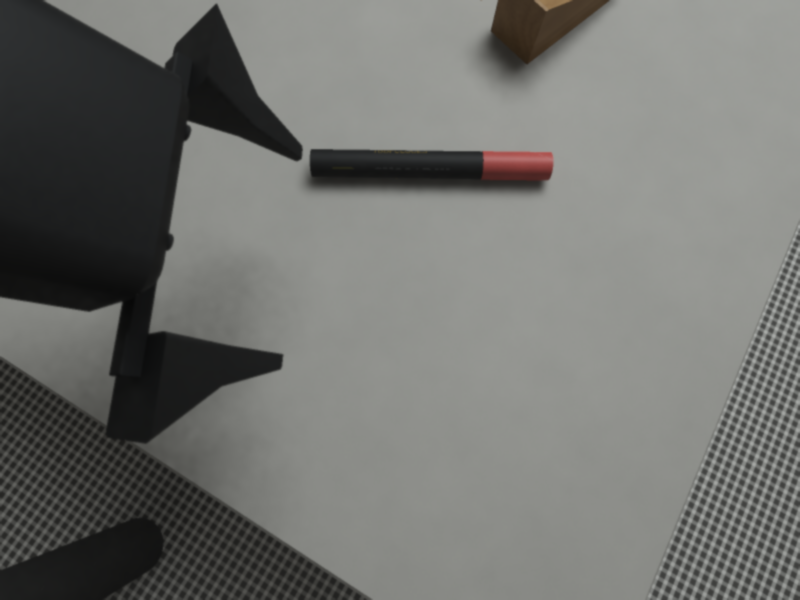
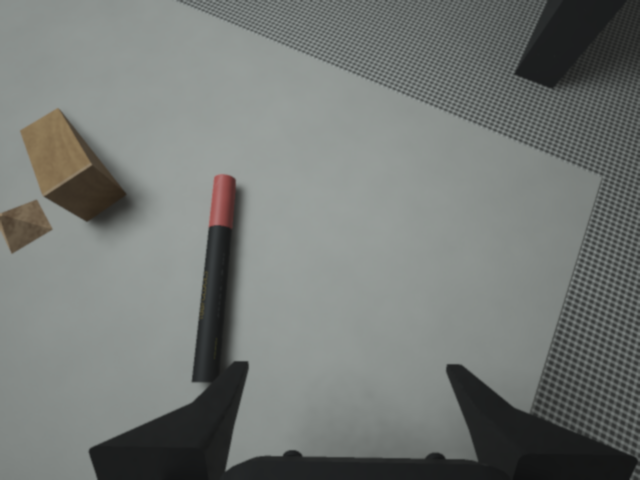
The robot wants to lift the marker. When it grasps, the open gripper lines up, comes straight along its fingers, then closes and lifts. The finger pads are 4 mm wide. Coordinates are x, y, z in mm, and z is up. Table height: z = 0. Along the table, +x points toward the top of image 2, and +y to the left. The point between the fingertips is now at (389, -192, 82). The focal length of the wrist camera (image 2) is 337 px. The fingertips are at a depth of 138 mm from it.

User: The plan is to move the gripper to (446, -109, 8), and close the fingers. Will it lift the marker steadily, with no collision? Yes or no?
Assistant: Yes

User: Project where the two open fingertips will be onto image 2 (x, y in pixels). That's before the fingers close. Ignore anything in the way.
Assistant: (155, 273) and (274, 275)

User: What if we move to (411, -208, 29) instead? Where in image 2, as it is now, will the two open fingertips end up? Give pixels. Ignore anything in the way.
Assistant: (297, 323) and (437, 325)

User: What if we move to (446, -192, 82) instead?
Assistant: (257, 235) and (430, 237)

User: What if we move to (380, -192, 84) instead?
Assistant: (246, 387) and (450, 390)

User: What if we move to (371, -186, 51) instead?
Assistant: (246, 402) and (414, 405)
